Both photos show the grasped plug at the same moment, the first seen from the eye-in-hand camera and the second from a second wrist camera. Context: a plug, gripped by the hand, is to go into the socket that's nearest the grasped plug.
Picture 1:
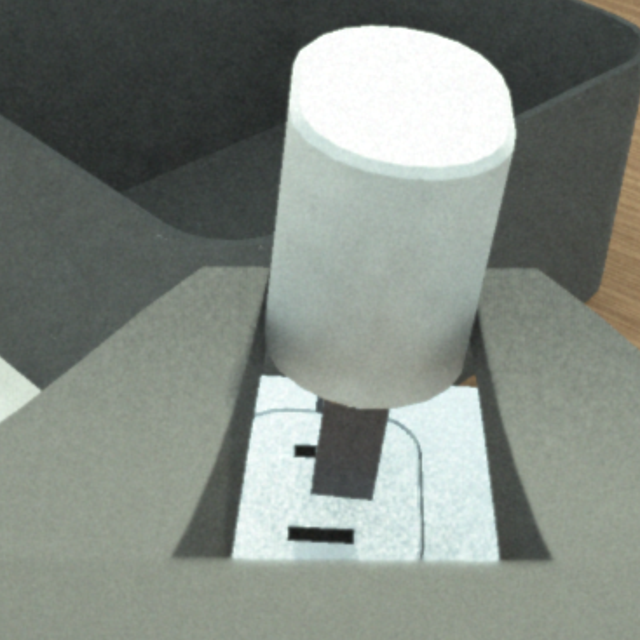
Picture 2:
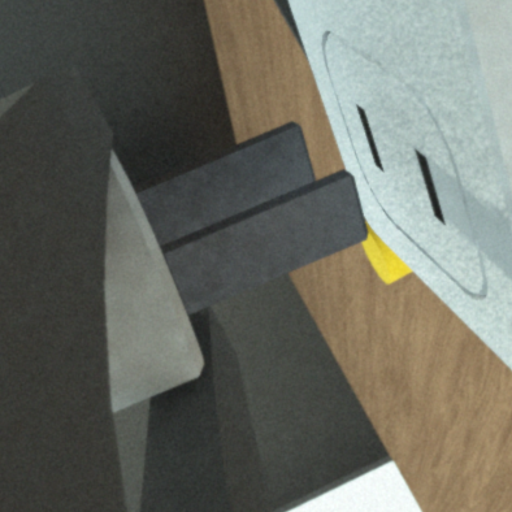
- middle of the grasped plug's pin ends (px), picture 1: (342, 452)
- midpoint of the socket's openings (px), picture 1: (323, 492)
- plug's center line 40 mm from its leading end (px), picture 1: (399, 119)
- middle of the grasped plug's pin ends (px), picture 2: (331, 175)
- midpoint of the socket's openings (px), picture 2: (398, 161)
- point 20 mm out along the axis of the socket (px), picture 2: (197, 261)
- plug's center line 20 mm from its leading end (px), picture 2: (124, 263)
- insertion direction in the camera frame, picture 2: [0.90, -0.44, -0.04]
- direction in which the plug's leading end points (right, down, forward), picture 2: [0.92, -0.39, 0.00]
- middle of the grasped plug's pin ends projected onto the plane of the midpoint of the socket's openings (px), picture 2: (393, 145)
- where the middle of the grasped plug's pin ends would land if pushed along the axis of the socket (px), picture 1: (339, 493)
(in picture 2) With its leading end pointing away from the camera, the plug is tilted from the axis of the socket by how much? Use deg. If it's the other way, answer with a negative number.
1.8
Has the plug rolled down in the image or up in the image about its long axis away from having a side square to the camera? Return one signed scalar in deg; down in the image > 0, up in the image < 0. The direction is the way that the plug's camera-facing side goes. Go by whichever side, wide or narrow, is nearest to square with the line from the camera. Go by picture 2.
28.1
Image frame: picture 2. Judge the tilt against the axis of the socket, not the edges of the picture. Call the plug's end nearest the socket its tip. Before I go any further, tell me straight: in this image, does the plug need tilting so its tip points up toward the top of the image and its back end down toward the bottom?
Yes
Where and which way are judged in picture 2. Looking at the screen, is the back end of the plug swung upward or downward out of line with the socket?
upward
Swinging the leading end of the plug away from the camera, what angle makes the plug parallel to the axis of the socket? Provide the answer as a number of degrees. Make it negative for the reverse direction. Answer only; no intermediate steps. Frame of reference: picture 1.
0.3
